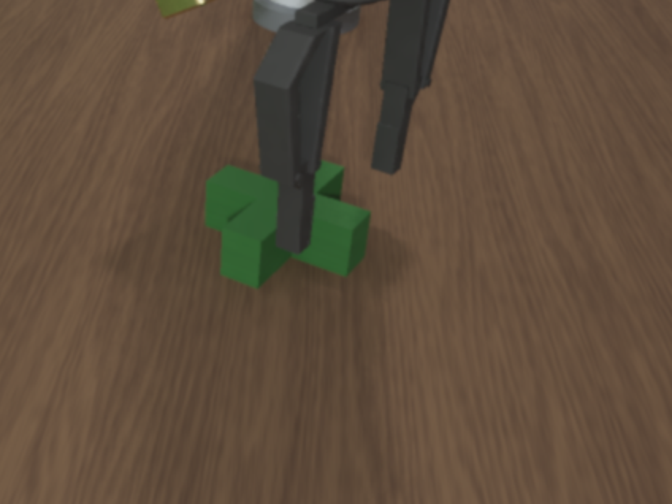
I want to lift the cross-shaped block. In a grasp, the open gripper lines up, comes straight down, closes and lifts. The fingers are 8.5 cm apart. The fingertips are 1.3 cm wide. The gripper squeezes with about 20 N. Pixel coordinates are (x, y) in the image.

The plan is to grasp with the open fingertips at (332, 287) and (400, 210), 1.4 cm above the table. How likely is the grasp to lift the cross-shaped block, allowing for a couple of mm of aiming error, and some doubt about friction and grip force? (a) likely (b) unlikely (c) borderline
c
